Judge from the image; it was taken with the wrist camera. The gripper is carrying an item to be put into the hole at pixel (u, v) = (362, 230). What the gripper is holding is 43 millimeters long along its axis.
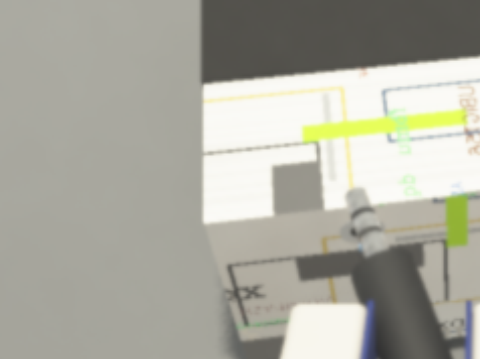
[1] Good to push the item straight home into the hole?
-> No. Swing the item's tail end 12° to the left, pivoting on its tip. Shift the item 1 mm to the right and 24 mm away from the viewer. Then guide it straight in.
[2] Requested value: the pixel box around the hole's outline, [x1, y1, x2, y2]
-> [350, 223, 374, 237]
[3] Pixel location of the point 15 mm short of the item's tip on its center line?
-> [384, 274]
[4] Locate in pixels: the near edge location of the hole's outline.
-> [361, 224]
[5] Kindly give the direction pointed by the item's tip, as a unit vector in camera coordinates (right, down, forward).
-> [-0.36, -0.74, 0.57]
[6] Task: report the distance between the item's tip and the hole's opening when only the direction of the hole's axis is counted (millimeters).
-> 9
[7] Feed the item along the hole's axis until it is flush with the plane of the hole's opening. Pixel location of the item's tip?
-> [349, 144]
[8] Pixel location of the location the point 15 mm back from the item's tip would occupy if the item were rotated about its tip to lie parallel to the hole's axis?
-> [362, 279]
